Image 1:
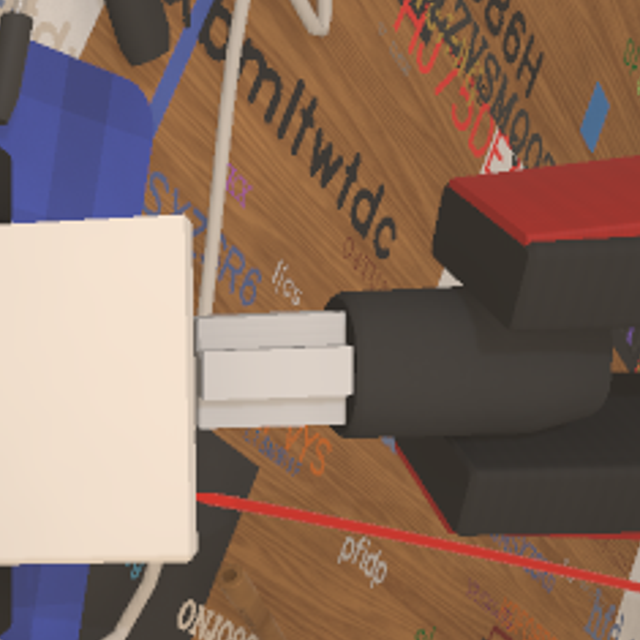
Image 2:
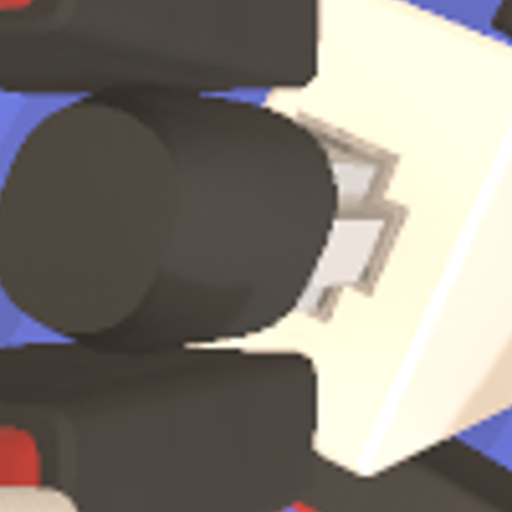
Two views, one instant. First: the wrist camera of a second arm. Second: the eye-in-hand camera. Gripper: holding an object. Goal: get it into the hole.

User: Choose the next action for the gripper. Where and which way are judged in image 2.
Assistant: It's lined up and straight, so slide it straight in.
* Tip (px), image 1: [191, 371]
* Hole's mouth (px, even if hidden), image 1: [176, 373]
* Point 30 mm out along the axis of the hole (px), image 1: [467, 362]
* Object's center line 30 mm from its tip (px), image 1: [485, 360]
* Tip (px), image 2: [307, 221]
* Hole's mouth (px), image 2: [312, 217]
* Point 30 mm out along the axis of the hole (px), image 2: [159, 215]
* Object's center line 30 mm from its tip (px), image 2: [150, 220]
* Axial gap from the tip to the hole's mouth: 1.6 mm
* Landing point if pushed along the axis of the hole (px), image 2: [314, 221]
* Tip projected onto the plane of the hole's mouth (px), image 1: [176, 371]
